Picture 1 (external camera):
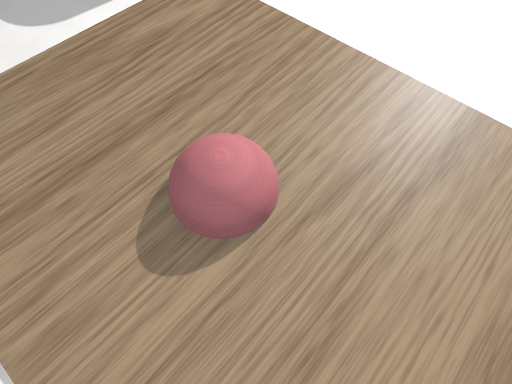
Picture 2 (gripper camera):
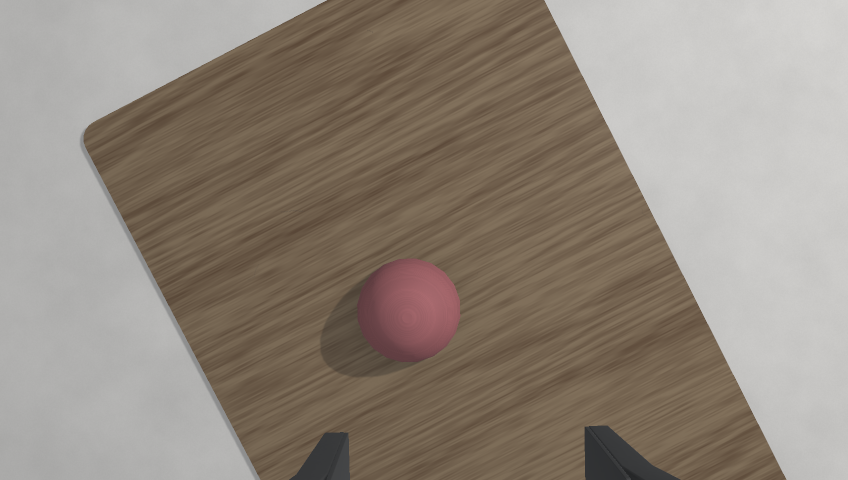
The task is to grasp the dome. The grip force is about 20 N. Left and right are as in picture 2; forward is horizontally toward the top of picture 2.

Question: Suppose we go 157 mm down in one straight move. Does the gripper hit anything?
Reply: No.
